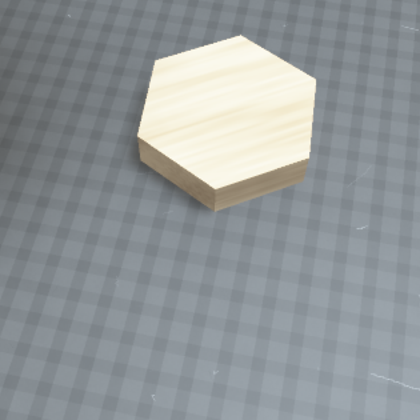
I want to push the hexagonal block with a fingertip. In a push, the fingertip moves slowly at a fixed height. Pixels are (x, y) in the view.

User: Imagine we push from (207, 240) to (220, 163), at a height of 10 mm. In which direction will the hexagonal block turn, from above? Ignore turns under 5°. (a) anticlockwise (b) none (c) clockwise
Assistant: b
